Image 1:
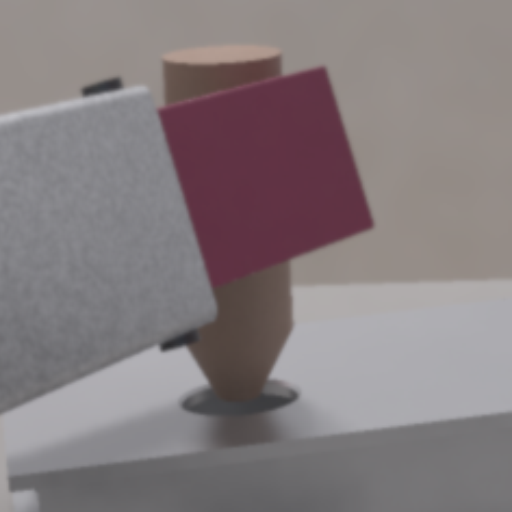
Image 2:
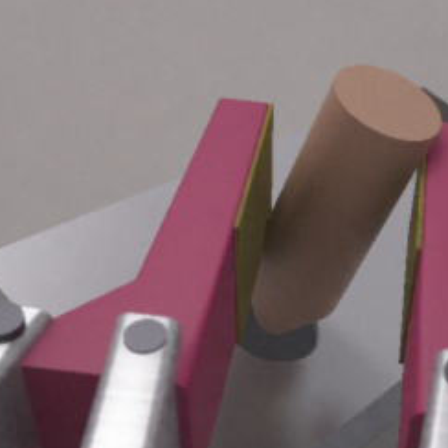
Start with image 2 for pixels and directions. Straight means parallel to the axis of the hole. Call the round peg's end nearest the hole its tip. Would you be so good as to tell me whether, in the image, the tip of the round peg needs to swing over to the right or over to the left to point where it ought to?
It needs to swing 3° over to the right.
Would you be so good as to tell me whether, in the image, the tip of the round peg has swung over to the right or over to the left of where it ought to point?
It has swung 3° over to the left.
